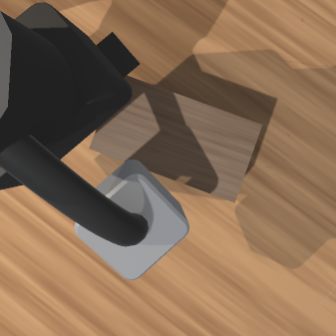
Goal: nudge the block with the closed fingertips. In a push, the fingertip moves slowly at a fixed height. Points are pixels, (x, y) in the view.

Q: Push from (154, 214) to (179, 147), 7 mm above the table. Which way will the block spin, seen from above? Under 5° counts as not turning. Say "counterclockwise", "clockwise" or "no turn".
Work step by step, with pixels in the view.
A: In the view, it goes mostly up.
The center of mass is at (179, 137).
The push's line passes through the center of mass.
Pushing up, through the center of mass, slides it with almost no turn.
Answer: no turn
